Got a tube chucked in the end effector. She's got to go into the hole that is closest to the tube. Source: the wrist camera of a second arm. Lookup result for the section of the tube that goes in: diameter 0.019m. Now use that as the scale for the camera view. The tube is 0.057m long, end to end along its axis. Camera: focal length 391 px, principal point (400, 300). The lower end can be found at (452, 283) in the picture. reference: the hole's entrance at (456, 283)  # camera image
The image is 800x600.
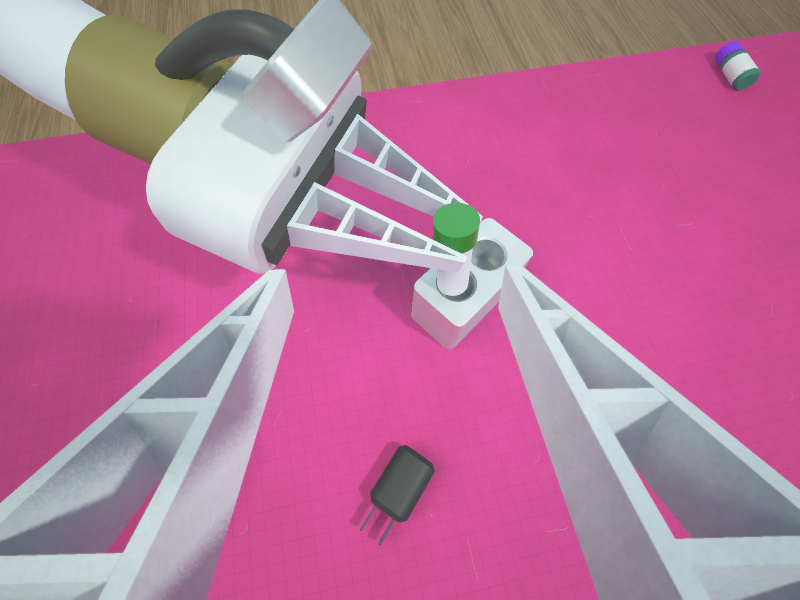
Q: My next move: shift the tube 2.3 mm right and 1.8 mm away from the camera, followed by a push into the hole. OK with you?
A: No. Swing the tube's upper end 7° right and 5° towards the camera, pivoting on its lower end. Then make that move, and slide it straight in.
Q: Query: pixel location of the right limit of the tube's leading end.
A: (466, 286)
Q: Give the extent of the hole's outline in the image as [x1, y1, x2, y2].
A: [438, 267, 474, 299]
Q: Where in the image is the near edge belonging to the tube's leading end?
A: (448, 294)
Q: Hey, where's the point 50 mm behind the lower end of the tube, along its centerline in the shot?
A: (455, 229)
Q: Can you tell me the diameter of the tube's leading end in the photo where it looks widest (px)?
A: 28 px
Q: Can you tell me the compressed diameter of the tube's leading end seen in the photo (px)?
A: 23 px
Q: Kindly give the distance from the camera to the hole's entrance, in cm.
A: 24.5 cm
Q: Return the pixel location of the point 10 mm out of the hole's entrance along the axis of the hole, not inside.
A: (458, 275)
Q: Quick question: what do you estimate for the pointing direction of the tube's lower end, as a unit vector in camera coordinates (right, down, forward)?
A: [0.08, 0.51, 0.86]
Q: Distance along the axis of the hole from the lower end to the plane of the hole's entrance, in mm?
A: 1.5 mm
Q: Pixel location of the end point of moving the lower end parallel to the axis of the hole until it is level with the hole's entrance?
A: (452, 284)
